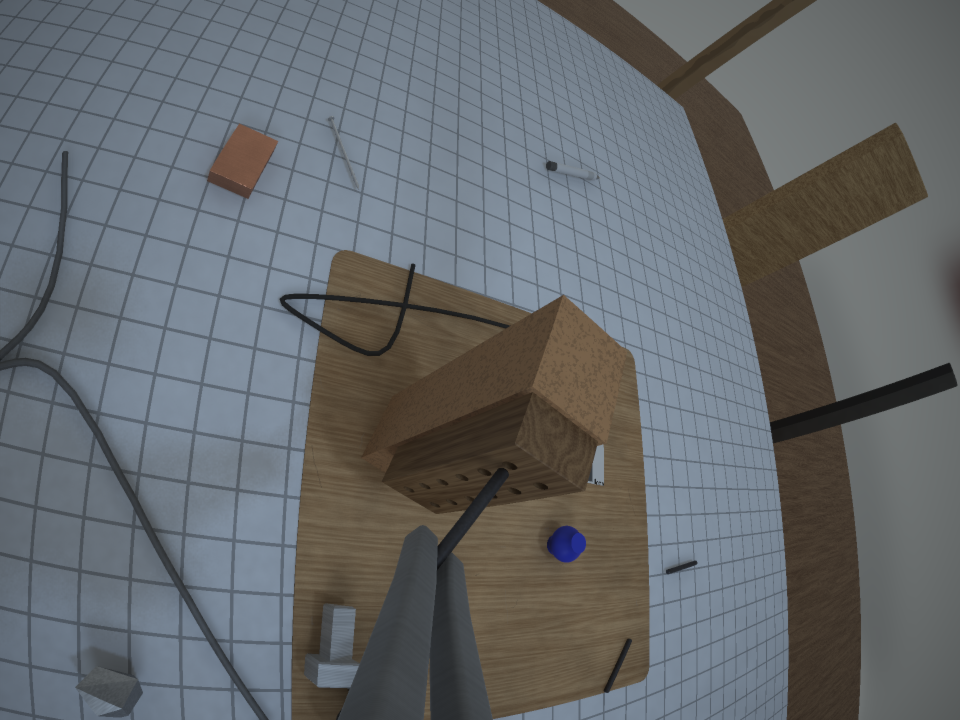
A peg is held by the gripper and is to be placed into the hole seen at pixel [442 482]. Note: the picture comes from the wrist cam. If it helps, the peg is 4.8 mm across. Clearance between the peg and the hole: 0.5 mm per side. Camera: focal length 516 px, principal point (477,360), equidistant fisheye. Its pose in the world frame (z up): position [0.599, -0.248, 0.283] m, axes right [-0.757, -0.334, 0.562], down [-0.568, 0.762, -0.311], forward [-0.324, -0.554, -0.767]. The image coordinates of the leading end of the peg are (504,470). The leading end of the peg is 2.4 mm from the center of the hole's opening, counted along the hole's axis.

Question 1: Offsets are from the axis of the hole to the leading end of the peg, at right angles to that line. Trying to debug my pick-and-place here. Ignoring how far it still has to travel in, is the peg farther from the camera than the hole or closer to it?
Closer

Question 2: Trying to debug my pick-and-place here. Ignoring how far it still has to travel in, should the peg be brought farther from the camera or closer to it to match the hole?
Farther

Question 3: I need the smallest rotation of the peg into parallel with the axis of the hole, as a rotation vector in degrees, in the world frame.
[1, 0, 17]

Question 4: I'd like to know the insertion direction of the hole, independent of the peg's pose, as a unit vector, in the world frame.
[0.00, -1.00, 0.00]

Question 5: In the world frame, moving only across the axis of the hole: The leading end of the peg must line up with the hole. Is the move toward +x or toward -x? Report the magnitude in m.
-x, 0.001 m

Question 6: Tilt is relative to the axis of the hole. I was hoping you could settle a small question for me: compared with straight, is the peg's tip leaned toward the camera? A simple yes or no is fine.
No

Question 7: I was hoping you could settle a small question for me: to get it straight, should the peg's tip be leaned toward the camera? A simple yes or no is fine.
Yes

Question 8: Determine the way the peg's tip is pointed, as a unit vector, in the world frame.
[-0.29, -0.96, 0.02]

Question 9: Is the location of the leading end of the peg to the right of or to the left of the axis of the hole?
Right

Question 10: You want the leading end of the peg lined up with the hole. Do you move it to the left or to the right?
Left

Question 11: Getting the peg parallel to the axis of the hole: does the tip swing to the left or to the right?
Left

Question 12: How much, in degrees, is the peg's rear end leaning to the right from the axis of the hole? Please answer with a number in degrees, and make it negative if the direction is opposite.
-15

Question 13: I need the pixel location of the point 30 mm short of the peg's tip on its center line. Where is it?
(456,533)

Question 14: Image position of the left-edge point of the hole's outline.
(436,479)

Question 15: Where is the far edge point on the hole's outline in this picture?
(441,484)

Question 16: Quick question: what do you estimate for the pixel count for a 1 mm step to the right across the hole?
2.3

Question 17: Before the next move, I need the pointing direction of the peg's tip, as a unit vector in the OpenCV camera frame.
[0.55, -0.57, 0.61]

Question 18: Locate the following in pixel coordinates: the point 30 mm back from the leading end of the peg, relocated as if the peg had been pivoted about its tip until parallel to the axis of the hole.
(476,547)

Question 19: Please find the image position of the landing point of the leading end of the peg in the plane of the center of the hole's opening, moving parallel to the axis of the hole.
(506,465)
